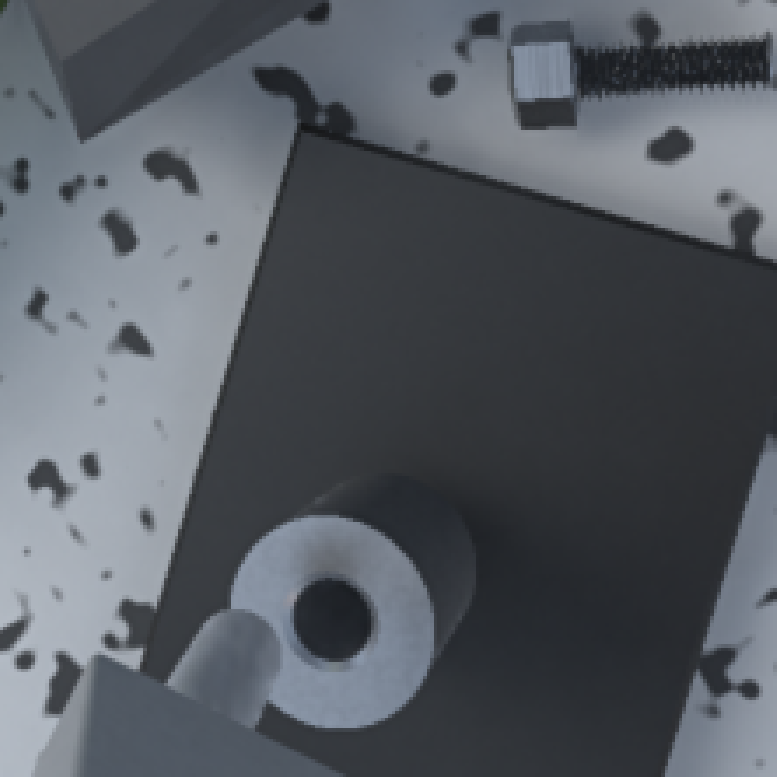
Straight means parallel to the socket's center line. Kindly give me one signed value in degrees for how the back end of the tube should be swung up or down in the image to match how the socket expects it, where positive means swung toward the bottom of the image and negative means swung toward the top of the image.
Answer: -2°
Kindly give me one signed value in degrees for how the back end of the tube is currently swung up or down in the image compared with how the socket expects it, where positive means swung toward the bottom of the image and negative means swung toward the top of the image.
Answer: +2°
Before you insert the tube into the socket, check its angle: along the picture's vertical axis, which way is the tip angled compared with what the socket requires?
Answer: Up
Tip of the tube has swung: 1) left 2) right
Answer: 1
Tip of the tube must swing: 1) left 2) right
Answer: 2
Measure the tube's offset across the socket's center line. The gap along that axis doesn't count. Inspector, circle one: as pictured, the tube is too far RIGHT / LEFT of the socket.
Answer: Left
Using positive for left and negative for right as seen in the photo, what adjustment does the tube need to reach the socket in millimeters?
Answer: -3.6 mm
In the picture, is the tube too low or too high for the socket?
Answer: It's too high in the picture.
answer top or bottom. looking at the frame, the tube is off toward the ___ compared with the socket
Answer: top
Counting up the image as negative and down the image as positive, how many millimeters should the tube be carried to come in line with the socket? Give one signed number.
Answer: +1.0 mm
